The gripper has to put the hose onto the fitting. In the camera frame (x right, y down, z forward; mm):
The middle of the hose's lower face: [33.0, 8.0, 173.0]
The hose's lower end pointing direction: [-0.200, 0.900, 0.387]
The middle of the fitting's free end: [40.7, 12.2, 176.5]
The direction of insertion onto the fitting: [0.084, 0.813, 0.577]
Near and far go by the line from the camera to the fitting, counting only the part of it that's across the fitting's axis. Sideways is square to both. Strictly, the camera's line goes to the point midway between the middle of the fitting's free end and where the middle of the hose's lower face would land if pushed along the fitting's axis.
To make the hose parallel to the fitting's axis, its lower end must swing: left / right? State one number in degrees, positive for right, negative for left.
14
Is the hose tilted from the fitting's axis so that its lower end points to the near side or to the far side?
Near side
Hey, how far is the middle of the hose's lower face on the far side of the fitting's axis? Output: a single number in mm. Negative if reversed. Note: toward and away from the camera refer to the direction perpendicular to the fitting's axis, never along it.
-1.8
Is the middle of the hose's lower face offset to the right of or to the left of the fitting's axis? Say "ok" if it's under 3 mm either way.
Left
